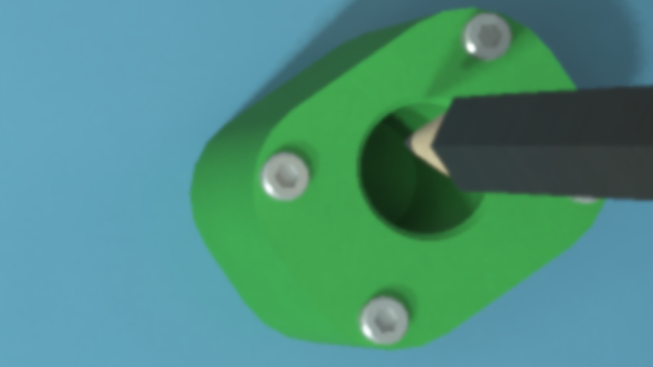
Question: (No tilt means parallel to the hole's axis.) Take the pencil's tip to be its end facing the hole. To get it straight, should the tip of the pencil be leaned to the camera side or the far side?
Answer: Lean it 3° to the camera side.
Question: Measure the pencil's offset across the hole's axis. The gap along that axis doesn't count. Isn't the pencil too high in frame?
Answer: Yes
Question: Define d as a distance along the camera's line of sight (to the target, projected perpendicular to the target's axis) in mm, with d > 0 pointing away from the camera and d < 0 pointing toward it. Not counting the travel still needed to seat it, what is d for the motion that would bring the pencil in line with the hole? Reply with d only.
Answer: 5.1
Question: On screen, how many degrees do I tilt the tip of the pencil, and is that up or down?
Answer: 3°, down
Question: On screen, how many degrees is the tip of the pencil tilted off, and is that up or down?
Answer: 3°, up
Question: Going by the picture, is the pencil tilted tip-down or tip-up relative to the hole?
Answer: tip-up
